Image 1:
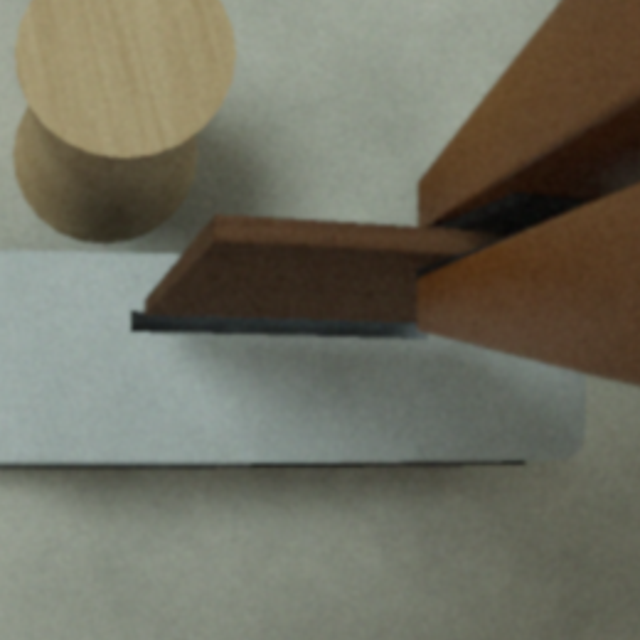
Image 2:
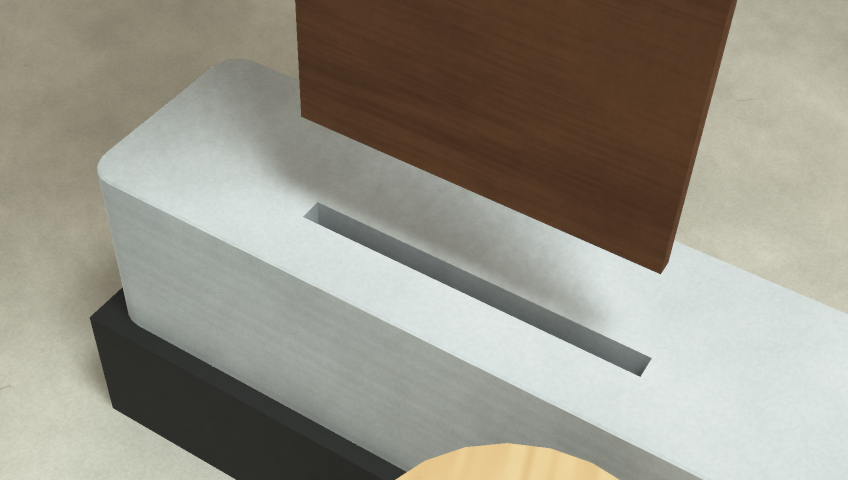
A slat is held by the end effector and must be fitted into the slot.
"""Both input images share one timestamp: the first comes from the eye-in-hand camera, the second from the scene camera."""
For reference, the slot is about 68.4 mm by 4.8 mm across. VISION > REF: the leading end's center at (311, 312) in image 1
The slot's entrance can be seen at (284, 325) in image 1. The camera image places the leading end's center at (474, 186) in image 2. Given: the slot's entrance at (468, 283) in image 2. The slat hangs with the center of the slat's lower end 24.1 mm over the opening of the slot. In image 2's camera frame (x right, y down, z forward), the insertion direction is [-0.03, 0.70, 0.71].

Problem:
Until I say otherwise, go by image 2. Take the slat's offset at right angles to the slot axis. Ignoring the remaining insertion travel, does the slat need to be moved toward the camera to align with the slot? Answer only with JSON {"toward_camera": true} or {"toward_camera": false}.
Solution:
{"toward_camera": false}
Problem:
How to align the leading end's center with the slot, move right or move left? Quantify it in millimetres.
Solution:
right, 0.5 mm
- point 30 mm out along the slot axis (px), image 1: (317, 314)
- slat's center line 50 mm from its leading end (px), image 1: (392, 285)
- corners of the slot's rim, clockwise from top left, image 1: (130, 310), (428, 319), (428, 339), (129, 332)
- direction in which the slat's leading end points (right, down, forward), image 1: [-0.30, -0.02, 0.95]
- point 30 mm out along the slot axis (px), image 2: (480, 156)
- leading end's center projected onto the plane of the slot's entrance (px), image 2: (465, 286)
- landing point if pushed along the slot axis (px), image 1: (284, 321)
